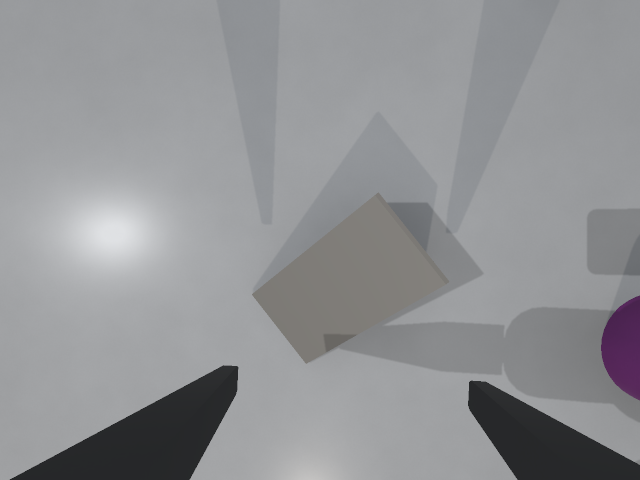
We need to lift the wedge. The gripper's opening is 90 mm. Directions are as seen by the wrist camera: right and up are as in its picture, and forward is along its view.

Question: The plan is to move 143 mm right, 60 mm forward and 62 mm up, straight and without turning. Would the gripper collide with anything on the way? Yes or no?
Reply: Yes

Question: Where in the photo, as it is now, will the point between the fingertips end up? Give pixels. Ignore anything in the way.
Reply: [599, 231]

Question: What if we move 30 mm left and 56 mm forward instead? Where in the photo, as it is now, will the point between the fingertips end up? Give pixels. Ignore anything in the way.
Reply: [288, 344]
